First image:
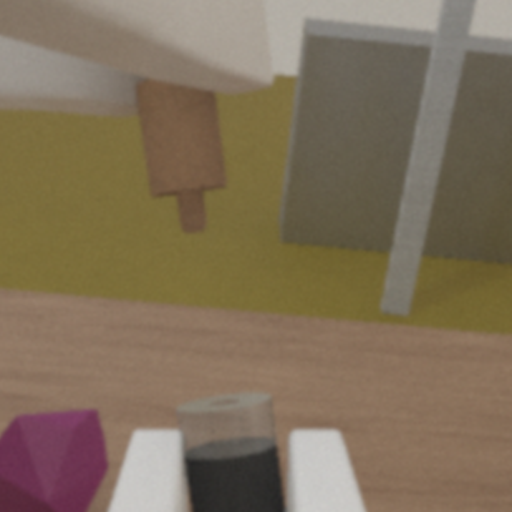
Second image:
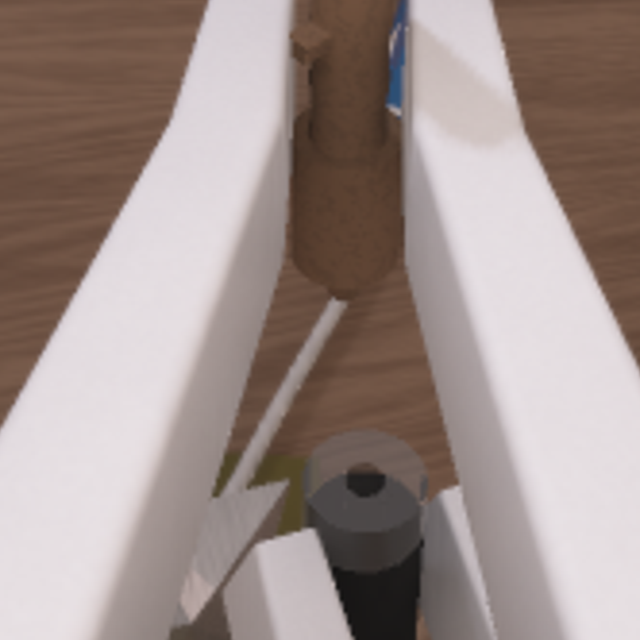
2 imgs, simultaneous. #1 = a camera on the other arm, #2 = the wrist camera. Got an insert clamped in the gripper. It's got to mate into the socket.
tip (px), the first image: [194, 232]
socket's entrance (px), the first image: [223, 402]
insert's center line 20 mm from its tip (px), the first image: [177, 105]
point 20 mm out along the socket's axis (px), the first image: [206, 278]
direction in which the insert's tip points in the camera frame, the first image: [0.13, 0.97, 0.18]
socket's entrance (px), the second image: [365, 479]
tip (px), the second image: [343, 292]
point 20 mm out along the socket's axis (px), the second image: [370, 366]
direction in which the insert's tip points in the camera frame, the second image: [-0.04, 0.84, 0.54]
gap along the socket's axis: 27.4 mm
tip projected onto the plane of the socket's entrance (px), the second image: [339, 450]
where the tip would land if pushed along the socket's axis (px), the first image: [217, 397]
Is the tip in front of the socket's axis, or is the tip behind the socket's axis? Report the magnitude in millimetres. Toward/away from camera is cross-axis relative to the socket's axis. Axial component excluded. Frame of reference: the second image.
behind, 4.4 mm
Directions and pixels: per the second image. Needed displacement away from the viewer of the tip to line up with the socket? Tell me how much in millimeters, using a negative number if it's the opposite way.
-4.4
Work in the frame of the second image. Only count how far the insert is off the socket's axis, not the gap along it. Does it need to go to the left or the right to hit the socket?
right
